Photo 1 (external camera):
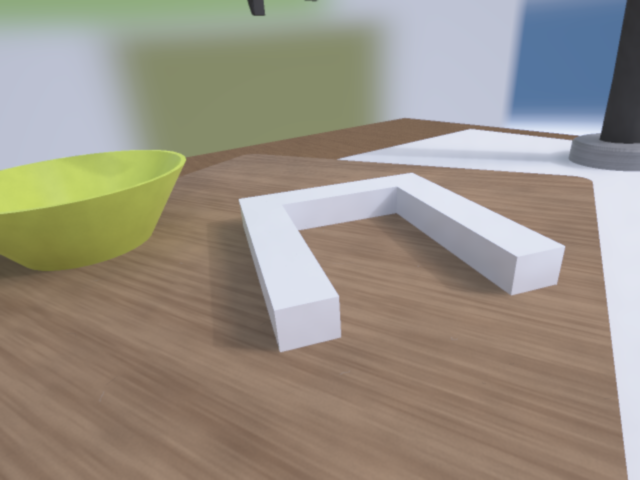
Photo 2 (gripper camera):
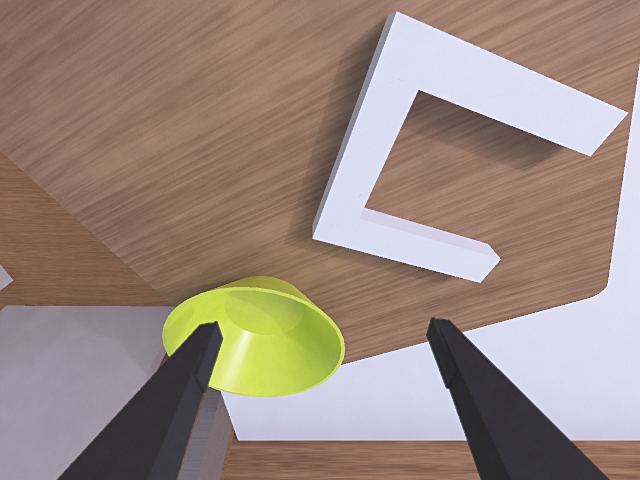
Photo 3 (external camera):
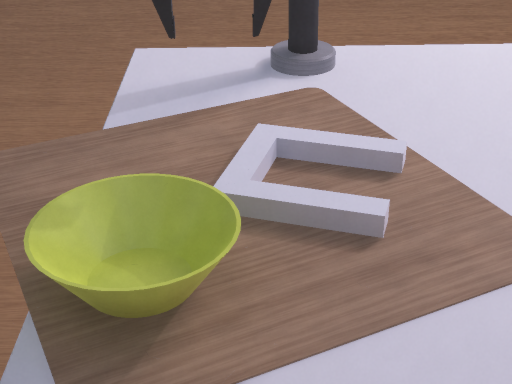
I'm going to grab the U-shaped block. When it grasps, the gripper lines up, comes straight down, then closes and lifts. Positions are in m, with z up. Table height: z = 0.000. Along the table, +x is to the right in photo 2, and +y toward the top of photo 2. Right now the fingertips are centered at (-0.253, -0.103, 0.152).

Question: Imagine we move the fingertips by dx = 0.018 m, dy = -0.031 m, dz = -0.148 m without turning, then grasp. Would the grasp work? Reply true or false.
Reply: true

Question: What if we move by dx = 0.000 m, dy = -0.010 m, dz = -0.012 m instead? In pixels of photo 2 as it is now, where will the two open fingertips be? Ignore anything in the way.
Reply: (234, 320) and (412, 317)

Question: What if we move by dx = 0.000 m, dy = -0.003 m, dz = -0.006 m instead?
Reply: (227, 320) and (420, 317)
